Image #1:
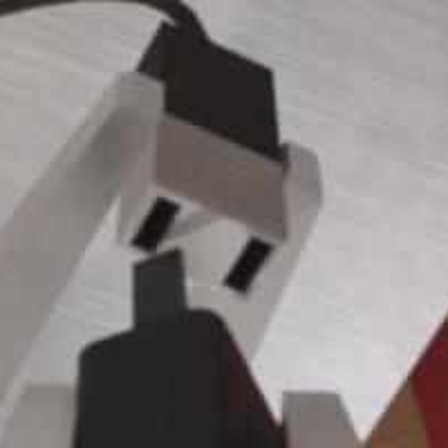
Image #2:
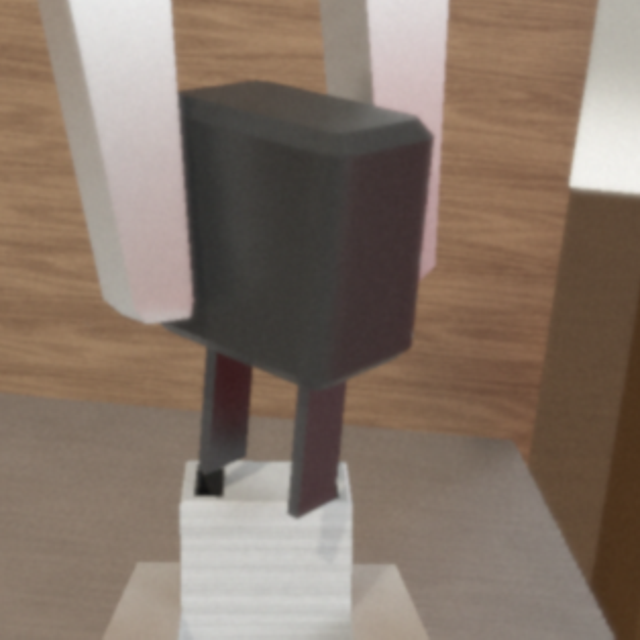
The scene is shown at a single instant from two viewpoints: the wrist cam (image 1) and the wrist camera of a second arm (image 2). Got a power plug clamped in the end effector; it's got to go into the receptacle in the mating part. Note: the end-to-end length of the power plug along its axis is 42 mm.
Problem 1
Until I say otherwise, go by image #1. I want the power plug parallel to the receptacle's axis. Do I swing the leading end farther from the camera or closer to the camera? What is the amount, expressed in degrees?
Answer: farther, 3.5 degrees
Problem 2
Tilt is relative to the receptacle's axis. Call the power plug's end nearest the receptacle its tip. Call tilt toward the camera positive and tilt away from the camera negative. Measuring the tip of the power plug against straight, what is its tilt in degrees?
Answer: +3.5°
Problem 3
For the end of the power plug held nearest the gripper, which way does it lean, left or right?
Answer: right
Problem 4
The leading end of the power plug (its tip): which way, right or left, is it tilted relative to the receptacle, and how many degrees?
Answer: Left, 3.0°
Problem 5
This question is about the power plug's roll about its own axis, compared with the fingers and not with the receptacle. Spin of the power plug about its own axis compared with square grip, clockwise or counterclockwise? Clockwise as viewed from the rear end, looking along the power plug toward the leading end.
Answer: counterclockwise
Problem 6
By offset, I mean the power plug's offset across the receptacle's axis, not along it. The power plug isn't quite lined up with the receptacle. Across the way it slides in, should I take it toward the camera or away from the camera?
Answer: toward
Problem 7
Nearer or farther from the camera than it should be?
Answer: farther
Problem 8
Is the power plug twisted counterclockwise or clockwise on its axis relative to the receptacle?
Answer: clockwise
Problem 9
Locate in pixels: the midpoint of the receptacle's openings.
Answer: [202, 245]
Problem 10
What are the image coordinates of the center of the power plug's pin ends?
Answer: [178, 295]
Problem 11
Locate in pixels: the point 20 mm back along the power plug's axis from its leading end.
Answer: [184, 415]
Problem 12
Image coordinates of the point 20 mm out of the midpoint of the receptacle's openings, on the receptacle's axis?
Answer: [201, 351]
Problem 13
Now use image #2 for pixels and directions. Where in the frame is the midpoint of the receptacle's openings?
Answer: [266, 481]
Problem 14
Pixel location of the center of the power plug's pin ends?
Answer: [265, 487]
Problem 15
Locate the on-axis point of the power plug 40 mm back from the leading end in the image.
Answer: [294, 124]
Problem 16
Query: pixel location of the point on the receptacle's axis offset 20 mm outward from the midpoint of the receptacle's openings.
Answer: [266, 311]
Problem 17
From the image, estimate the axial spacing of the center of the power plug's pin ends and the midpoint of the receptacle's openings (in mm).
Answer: 2.4 mm
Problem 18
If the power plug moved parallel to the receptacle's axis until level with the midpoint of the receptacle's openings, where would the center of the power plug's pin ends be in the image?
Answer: [265, 507]
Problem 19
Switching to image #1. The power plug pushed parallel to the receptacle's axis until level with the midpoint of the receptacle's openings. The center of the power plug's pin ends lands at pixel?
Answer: [178, 283]
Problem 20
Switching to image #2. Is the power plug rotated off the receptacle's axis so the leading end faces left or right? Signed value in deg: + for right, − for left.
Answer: -4.2
